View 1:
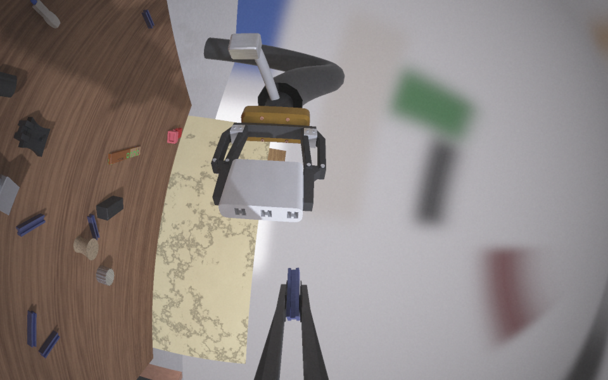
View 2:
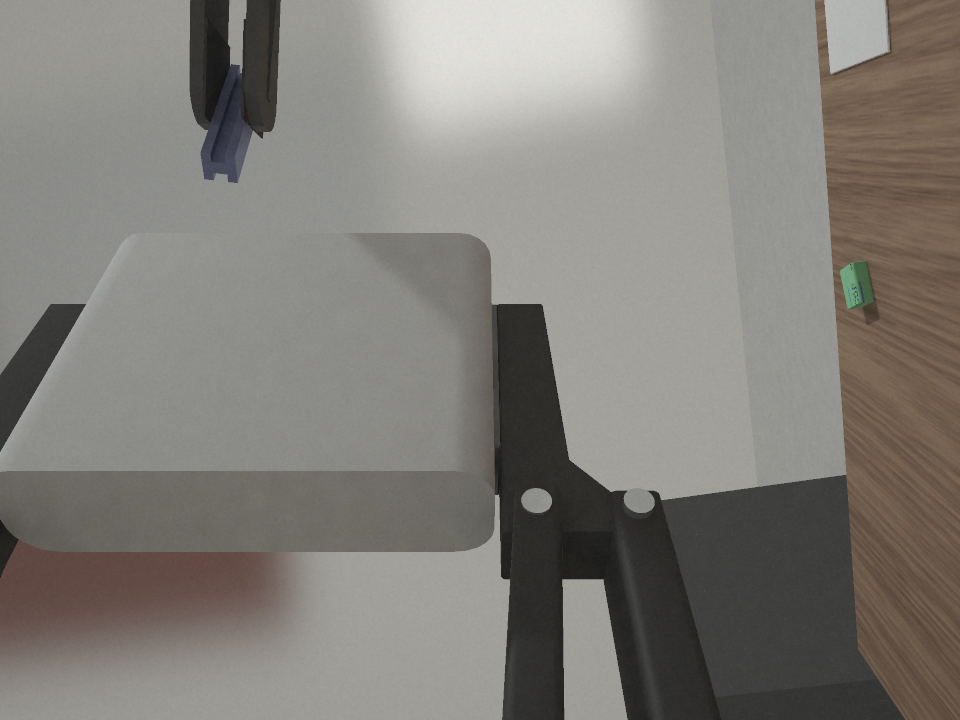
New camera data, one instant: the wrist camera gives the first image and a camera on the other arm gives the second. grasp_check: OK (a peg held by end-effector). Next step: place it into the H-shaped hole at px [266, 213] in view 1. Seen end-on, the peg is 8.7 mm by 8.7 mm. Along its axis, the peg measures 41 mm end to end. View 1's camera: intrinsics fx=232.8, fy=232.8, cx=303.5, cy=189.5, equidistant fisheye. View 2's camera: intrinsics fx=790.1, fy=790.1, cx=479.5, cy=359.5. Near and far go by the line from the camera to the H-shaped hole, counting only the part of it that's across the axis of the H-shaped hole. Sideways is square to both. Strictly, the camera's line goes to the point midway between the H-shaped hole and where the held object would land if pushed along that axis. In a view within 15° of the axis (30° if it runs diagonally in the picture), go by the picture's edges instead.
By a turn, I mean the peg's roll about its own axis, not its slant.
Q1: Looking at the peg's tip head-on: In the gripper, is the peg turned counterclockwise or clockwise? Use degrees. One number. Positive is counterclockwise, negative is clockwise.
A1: -6.7
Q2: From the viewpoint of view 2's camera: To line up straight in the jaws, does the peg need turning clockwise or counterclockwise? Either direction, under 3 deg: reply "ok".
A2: counterclockwise
